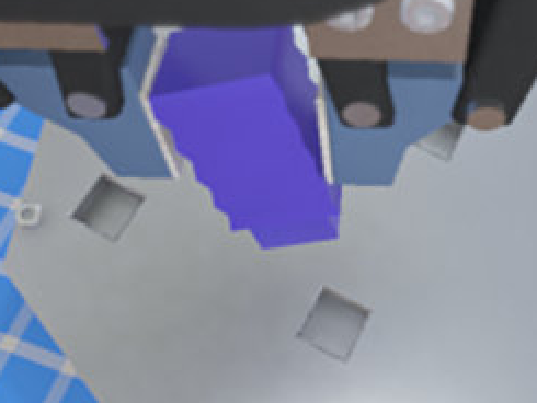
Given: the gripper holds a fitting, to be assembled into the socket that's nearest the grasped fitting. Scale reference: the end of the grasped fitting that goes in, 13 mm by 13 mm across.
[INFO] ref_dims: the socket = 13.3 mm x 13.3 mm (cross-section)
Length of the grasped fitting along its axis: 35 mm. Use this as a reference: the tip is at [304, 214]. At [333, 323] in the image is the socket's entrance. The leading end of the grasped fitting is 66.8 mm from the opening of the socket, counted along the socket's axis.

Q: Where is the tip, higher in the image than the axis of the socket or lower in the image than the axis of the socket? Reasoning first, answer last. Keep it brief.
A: Tip at [304, 214], socket at [333, 323]
Gap along the axis ≈ 66.8 mm
Pushed straight in, it lands at [304, 305]
Its miss has a component of 17.2 px toward the top of the picture
Scale that way ≈ 3.92 px/mm
Offset = 17.2 / 3.92 = 4.4 mm
So: Higher
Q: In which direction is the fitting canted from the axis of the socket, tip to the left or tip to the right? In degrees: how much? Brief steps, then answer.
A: Tip at [304, 214]
30 mm back along its center line: [232, 81]
If it were straight, that would be at [303, 133]
The difference has a component of 76.9 px to the left
At about 7.64 px/mm, that's 76.9 / 7.64 = 10.1 mm
Its tail end leans asin(10.1 / 30) = 20° that way, so its tip points to the right
So: Right, 20°
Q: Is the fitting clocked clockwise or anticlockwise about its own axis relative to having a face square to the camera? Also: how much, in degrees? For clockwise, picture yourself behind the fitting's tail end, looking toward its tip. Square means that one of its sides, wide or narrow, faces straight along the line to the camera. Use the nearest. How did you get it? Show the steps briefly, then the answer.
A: Across its tip, its midline runs from [269, 220] to [339, 209]
Square to the camera, that would run from [271, 232] to [336, 197]
So it's rolled about 26° clockwise
So: Clockwise, 26°
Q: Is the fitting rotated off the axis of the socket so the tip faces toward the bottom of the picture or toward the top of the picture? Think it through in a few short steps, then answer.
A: Tip at [304, 214]
30 mm back along its center line: [232, 81]
If it were straight, that would be at [303, 133]
The difference has a component of 60.1 px toward the top of the picture
At about 6.66 px/mm, that's 60.1 / 6.66 = 9.0 mm
Its tail end leans asin(9.0 / 30) = 17° that way, so its tip points toward the bottom of the picture
So: Down
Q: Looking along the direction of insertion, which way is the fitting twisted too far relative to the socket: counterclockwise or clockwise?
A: counterclockwise
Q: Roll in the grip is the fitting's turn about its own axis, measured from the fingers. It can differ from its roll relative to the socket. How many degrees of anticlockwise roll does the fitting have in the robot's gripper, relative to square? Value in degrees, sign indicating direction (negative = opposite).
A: 2
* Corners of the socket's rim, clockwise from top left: [322, 288], [368, 312], [344, 359], [297, 334]
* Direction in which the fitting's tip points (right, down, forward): [0.24, 0.63, 0.74]
